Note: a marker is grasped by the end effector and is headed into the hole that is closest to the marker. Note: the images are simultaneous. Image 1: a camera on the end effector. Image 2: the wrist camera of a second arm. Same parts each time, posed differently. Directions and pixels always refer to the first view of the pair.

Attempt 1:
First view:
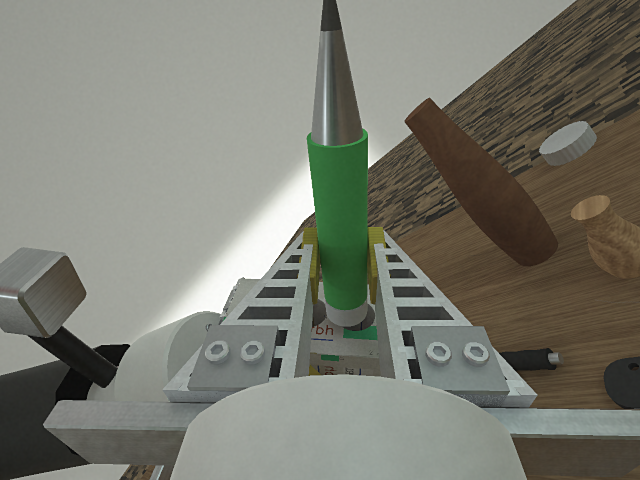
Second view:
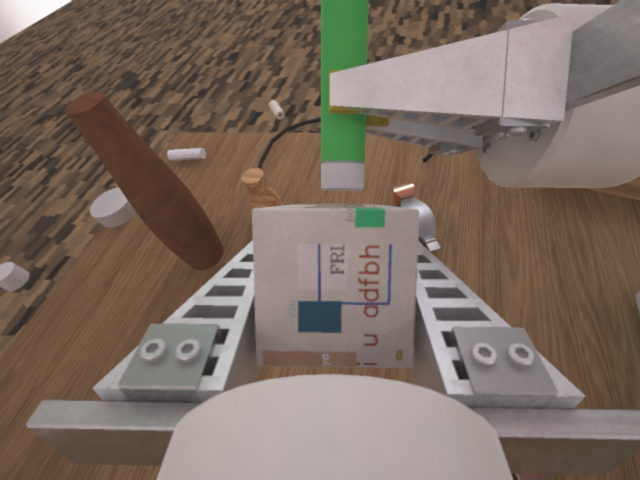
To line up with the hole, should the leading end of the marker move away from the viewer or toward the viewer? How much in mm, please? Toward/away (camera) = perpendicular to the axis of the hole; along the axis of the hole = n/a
Away, 4 mm
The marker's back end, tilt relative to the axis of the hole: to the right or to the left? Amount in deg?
Left, 2°
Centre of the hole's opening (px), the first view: x=355, y=314
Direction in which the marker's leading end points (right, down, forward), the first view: [0.07, 0.78, 0.62]

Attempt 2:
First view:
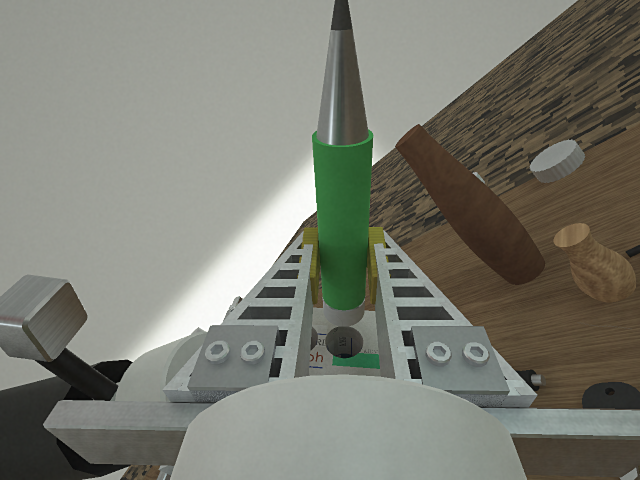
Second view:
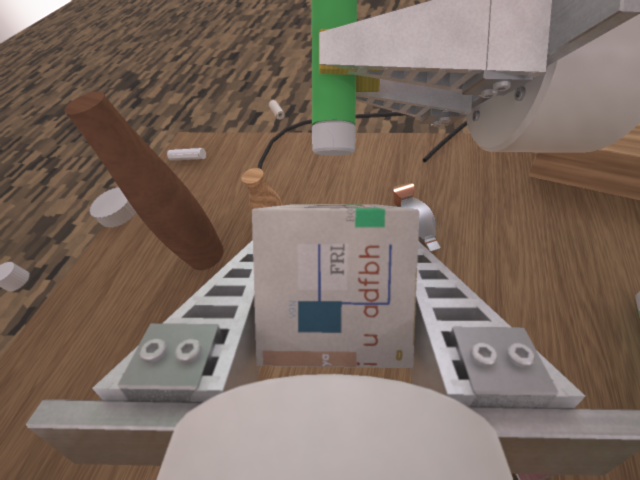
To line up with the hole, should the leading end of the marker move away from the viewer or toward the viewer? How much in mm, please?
0 mm
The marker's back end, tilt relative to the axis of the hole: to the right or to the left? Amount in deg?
0°
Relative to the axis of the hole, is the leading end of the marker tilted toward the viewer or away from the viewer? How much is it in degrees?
0°
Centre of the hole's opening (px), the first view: x=344, y=341
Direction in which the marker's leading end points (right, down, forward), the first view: [0.04, 0.78, 0.63]
